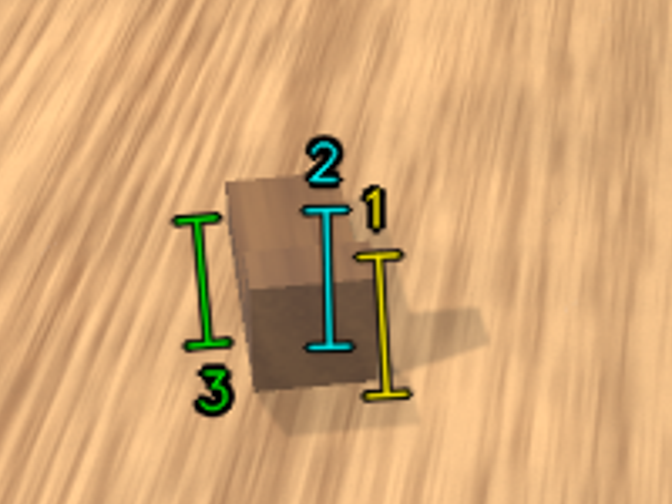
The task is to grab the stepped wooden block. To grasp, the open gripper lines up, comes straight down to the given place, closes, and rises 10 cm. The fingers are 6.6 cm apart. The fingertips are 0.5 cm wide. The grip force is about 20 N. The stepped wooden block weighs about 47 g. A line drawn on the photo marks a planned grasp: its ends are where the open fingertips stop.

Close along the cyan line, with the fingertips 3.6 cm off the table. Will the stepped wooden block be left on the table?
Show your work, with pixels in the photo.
Open fingertips: (329, 347) and (326, 210)
Way in: clear.
The fingers overlap it by 0.6 cm from their tips.
Width at the pads: 1.8 cm
Once gripped, the pads press on it about 5° from head-on.
Weight: about 47 g
Center of mass: (300, 280), 2.8 cm horizontally from the middle of where it's gripped
The pads can hold that.
Answer: No
